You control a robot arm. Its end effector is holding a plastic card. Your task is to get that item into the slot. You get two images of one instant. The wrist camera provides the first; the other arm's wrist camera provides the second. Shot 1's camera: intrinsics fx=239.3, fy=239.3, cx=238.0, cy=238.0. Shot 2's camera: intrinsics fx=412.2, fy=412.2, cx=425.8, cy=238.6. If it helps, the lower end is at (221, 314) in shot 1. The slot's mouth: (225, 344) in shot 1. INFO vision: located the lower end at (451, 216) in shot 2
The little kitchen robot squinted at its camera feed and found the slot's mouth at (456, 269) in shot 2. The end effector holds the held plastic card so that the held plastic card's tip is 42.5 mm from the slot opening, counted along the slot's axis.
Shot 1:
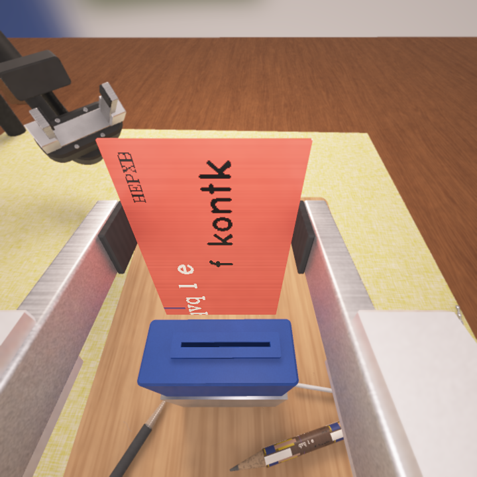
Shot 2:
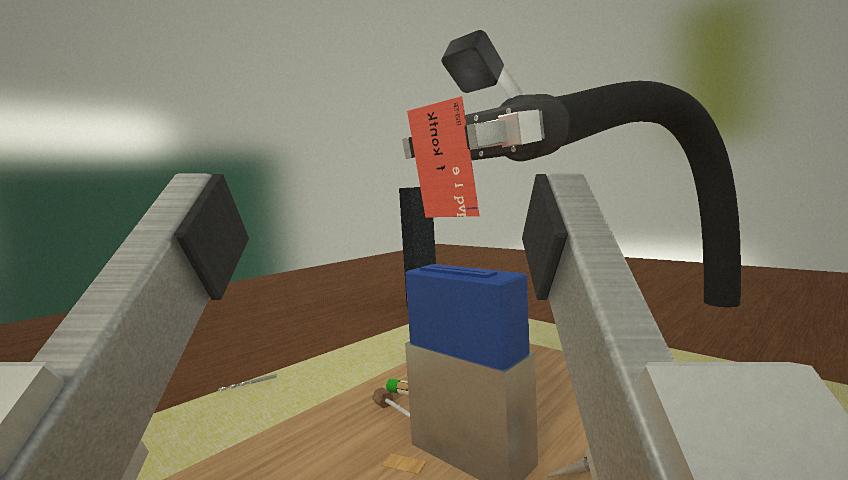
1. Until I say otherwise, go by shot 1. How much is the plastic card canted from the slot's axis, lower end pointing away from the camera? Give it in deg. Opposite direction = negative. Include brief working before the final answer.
Lower end at (221, 314)
50 mm back along its center line: (214, 241)
If it were straight, that would be at (210, 258)
The difference has a component of 16.7 px farther from the camera
At about 2.37 px/mm, that's 16.7 / 2.37 = 7.0 mm
Its upper end leans asin(7.0 / 50) = 8° that way, so its lower end points closer to the camera
Final answer: -8
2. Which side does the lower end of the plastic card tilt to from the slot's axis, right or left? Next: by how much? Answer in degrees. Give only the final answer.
3° left
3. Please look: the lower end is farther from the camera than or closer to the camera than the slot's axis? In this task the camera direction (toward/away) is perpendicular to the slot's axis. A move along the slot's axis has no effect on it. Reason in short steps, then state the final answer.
Shot 1: lower end at (221, 314), slot at (225, 344)
Shot 2: lower end at (451, 216), slot at (456, 269)
Let g be the gap along the axis, d the offset away from shot 1's camera, and s the offset to the right in shot 1
s ≈ 0.9 mm
In shot 1 it looks 13.9 mm out along the axis: 0.25 g + 0.97 d - 0.01 s = 13.9
In shot 2 it looks 41.2 mm out along the axis: 0.98 g - 0.17 d + 0.08 s = 41.2
Solving: g = 42.6 mm, d = 3.4 mm
Final answer: Farther
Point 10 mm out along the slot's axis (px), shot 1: (224, 339)
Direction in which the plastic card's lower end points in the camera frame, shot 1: [0.00, 0.73, 0.69]
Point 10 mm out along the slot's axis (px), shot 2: (456, 257)
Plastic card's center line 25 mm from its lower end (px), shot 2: (446, 185)
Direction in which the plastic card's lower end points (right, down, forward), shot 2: [0.17, 0.96, 0.21]
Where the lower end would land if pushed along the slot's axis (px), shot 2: (453, 270)
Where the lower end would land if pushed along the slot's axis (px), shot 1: (226, 338)
